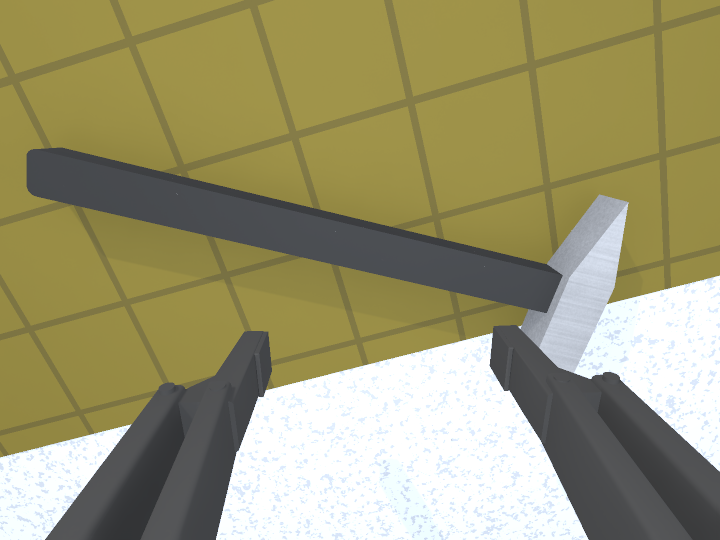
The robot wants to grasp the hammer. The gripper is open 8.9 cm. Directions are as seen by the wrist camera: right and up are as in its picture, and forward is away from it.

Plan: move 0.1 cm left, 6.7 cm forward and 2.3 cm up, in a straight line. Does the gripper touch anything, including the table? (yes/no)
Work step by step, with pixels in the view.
Path of the gripper's tip: (381, 348) to (372, 285)
Height above the table: 5.0 cm to -2.0 cm
After 3.4 cm, a finger hits the hammer at (470, 295).
Answer: yes

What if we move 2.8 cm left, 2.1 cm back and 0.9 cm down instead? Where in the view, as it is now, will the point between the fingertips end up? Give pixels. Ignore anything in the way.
(305, 385)

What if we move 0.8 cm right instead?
(400, 349)

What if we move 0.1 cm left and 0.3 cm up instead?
(379, 340)

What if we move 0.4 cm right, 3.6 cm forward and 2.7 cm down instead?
(384, 388)

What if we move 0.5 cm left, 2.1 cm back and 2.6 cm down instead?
(369, 432)

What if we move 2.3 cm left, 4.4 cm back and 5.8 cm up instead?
(311, 179)

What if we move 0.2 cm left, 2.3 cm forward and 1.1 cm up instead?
(374, 316)

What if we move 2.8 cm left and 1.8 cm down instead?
(310, 394)
